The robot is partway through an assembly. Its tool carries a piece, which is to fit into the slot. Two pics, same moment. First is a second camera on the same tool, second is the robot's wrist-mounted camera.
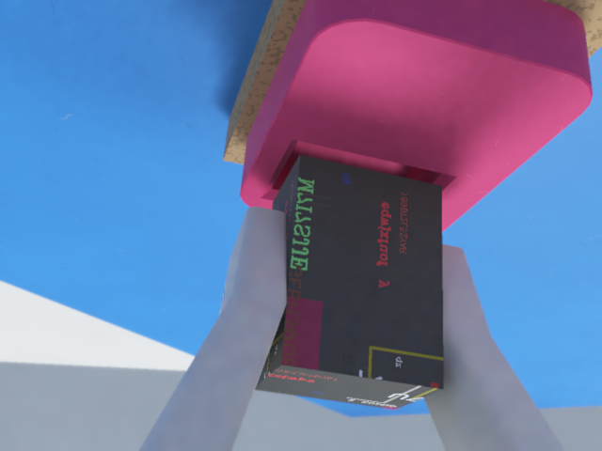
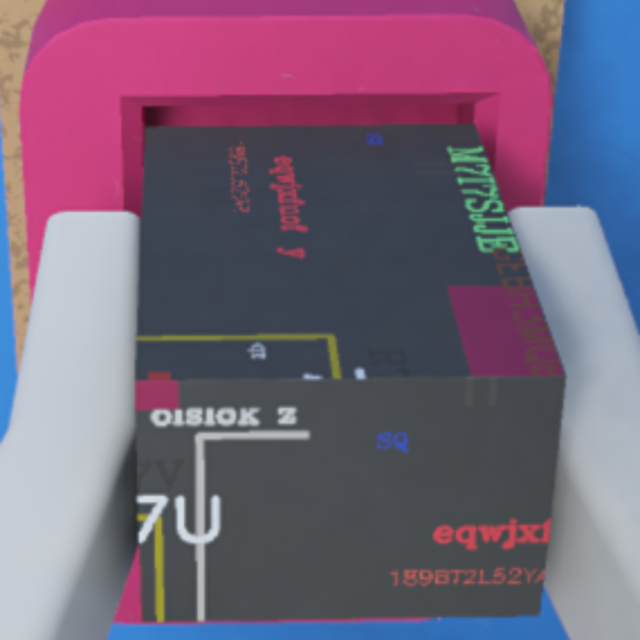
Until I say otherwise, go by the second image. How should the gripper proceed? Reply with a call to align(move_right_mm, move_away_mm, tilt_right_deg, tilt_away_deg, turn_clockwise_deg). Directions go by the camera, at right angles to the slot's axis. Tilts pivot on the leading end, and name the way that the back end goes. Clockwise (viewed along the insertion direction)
align(0.1, 0.0, 0, 0, 0)
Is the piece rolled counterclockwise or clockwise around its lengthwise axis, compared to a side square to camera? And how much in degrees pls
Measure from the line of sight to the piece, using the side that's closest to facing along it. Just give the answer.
clockwise, 8.2°
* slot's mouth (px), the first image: [353, 187]
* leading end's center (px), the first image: [353, 193]
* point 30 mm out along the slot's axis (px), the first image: [347, 314]
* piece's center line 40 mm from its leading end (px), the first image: [344, 369]
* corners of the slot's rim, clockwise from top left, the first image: [298, 146], [444, 178], [400, 222], [270, 196]
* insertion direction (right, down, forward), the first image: [0.08, -0.90, 0.43]
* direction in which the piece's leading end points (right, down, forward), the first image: [0.08, -0.90, 0.43]
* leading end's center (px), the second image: [307, 229]
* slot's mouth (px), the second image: [307, 221]
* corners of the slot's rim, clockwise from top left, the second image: [141, 114], [478, 111], [462, 321], [146, 325]
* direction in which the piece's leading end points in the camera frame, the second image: [-0.02, -0.46, 0.89]
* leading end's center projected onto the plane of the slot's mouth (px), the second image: [306, 222]
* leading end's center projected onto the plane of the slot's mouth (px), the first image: [354, 187]
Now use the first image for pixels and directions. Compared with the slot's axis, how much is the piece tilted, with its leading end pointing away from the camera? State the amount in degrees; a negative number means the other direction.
0.0
